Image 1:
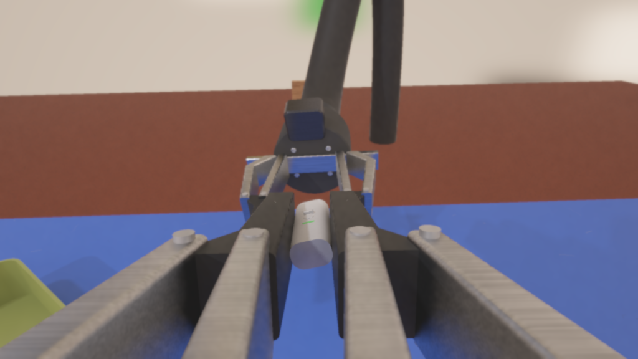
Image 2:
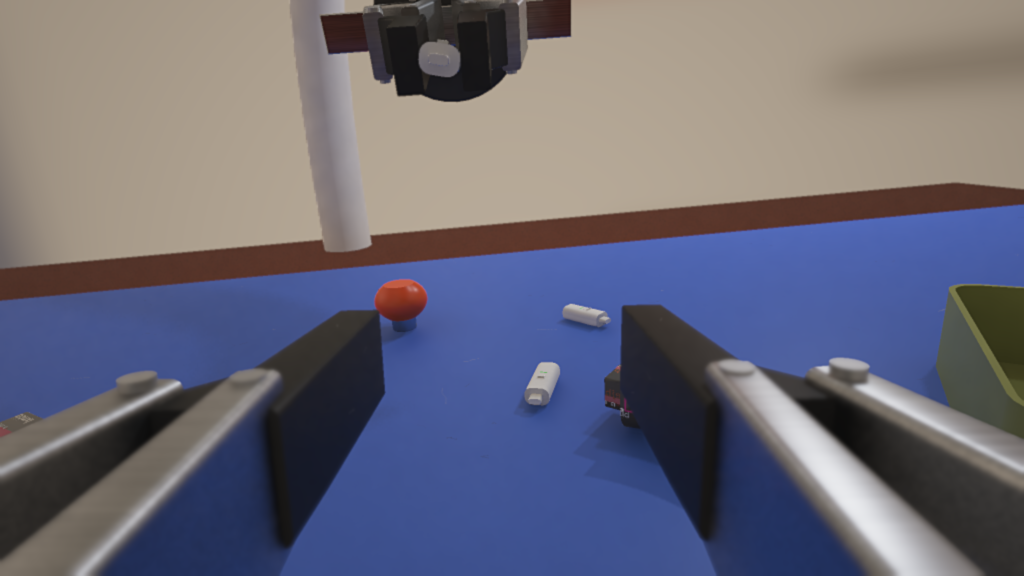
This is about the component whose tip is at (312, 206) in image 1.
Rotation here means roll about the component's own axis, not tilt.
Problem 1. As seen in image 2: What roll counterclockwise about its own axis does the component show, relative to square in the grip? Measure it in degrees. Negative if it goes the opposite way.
-13
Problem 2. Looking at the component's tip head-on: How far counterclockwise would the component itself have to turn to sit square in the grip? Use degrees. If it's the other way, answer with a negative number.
+13
